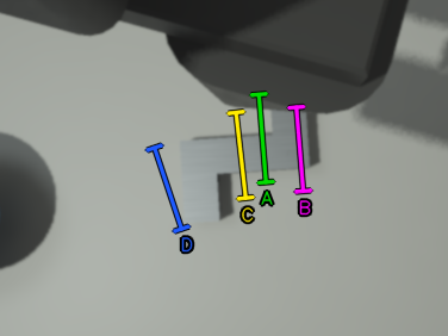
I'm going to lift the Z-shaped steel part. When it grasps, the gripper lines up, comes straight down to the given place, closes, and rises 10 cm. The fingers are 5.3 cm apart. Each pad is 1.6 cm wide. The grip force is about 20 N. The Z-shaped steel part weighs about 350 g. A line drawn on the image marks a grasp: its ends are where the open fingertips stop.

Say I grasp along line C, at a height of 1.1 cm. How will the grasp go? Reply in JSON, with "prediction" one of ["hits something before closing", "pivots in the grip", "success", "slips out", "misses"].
{"prediction": "success"}
